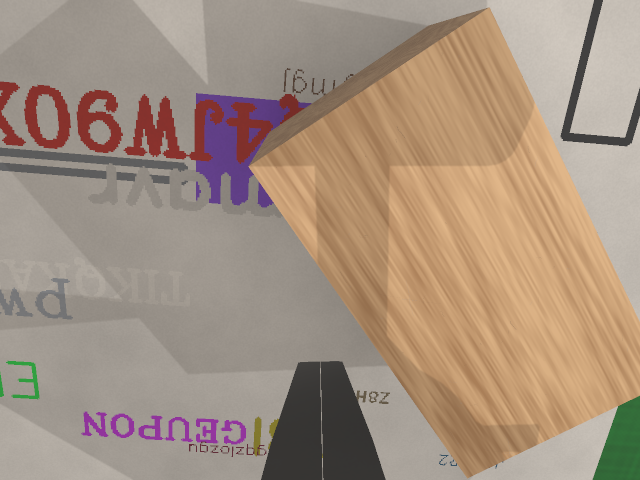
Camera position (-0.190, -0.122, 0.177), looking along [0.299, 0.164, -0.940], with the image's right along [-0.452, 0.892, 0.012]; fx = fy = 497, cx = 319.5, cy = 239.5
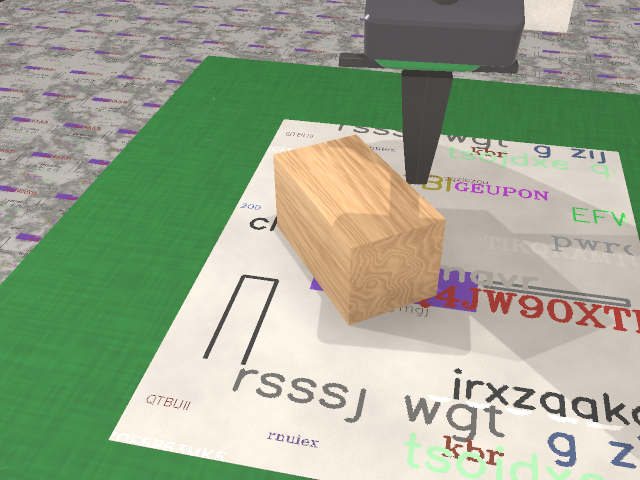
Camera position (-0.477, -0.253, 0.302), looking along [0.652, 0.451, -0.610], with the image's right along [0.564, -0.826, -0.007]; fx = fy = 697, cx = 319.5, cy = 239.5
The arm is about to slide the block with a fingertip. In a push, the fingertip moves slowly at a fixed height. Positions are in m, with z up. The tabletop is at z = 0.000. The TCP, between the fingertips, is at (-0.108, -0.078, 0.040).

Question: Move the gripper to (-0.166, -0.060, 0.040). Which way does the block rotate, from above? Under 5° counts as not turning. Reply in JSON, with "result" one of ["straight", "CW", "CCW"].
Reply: {"result": "straight"}

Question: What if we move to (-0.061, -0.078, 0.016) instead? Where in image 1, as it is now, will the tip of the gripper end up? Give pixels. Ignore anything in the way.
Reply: (266, 420)

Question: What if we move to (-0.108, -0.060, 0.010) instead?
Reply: (361, 339)

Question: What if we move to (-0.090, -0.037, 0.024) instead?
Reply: (395, 420)

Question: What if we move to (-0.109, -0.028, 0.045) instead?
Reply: (459, 430)

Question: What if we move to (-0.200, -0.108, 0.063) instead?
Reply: (392, 48)

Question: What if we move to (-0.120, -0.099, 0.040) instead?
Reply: (279, 309)

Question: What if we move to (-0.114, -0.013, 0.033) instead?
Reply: (492, 413)
